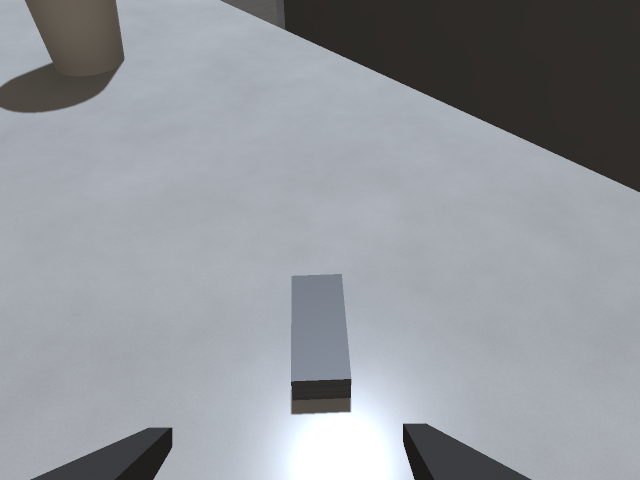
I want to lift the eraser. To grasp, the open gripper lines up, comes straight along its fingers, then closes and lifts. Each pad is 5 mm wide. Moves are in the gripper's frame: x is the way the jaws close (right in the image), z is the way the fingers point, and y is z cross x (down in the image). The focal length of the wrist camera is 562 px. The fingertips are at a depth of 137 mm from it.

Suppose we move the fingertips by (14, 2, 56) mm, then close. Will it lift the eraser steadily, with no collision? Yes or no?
No

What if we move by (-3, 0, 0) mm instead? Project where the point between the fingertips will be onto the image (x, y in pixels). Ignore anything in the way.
(274, 434)

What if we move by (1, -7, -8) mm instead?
(290, 414)

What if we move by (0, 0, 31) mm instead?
(294, 397)

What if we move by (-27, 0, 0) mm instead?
(178, 436)
